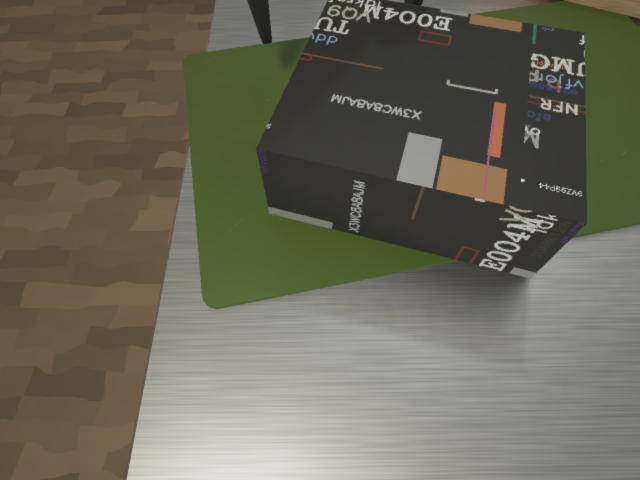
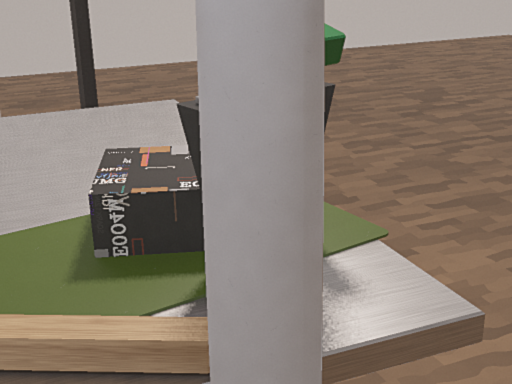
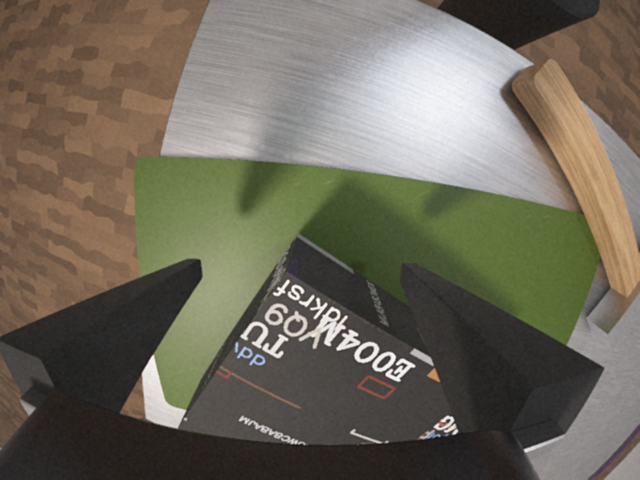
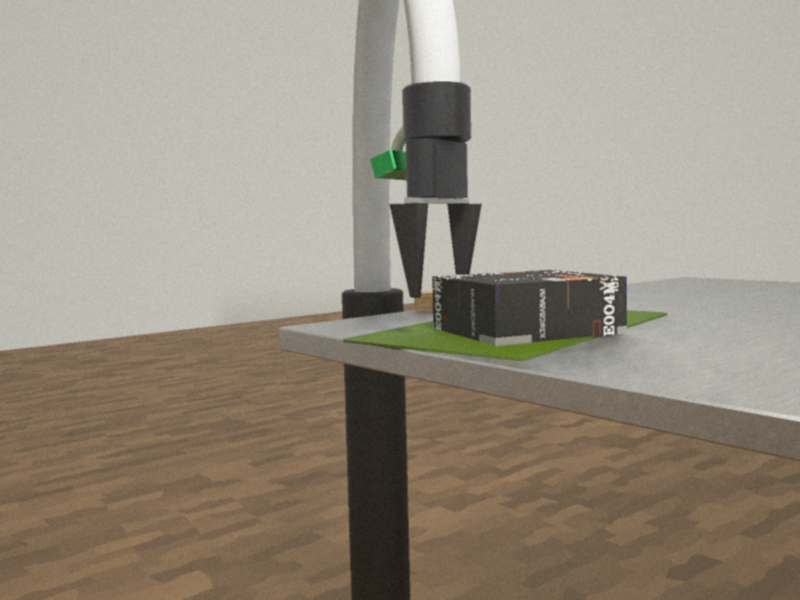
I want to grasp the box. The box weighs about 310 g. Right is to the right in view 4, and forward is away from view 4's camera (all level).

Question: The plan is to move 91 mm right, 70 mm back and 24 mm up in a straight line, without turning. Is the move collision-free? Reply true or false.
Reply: false
